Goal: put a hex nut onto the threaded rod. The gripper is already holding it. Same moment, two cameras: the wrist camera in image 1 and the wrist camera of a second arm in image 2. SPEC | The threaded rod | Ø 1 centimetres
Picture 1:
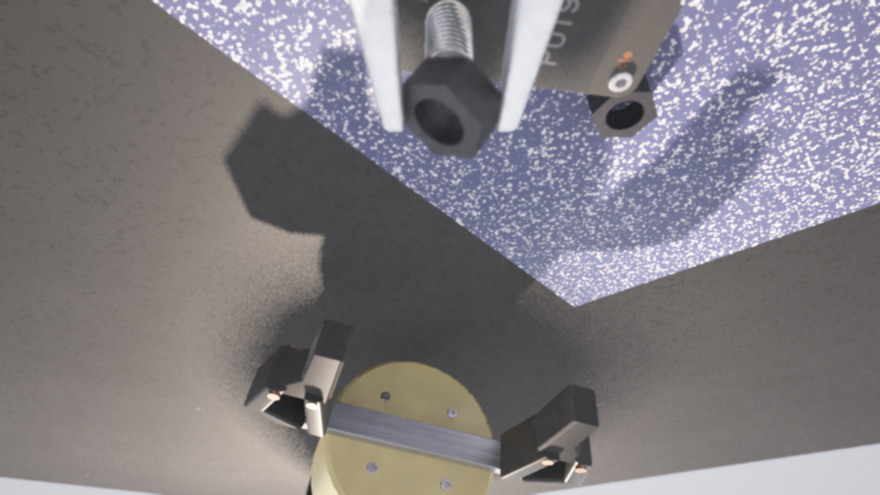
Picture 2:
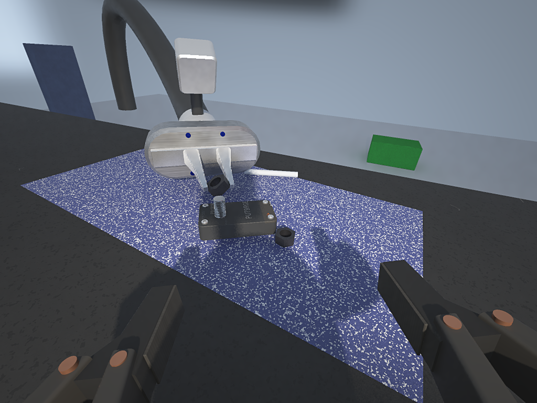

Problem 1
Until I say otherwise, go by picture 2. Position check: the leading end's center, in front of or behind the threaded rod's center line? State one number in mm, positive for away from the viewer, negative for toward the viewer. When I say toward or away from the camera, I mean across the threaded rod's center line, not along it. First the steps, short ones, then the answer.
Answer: Picture 2: leading end at [221, 188], threaded rod at [219, 198]
Picture 1: leading end at [462, 94], threaded rod at [449, 70]
Let g be the gap along the axis, d the offset away from picture 2's camera, and s the offset to the right in picture 2
s ≈ 2.1 mm
In picture 2 it looks 7.7 mm out along the axis: 0.87 g + 0.5 d = 7.7
In picture 1 it looks 4.2 mm out along the axis: 0.58 g - 0.8 d + 0.15 s = 4.2
Solving: g = 8.2 mm, d = 1.1 mm
=> 1.1
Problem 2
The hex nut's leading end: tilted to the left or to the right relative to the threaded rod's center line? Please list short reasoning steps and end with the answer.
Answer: Leading end at [221, 188]
10 mm back along its center line: [214, 180]
If it were straight, that would be at [220, 178]
The difference has a component of 6.3 px to the left
At about 1.26 px/mm, that's 6.3 / 1.26 = 5.0 mm
Its back end leans asin(5.0 / 10) = 30° that way, so its leading end points to the right
=> right
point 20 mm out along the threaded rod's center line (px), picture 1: [450, 141]
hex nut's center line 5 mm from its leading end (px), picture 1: [448, 110]
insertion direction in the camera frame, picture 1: [0.01, -0.82, 0.57]
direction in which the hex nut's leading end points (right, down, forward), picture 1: [0.52, -0.74, 0.43]
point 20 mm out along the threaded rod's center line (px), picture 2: [217, 176]
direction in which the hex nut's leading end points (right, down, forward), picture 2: [0.41, 0.63, 0.66]
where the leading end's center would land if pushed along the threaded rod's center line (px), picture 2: [221, 197]
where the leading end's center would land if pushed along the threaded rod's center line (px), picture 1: [460, 67]
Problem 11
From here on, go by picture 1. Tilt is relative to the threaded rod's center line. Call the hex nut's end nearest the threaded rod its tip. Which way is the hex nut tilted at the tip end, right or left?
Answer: Right
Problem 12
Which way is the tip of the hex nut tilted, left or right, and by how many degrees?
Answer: Right, 31 degrees
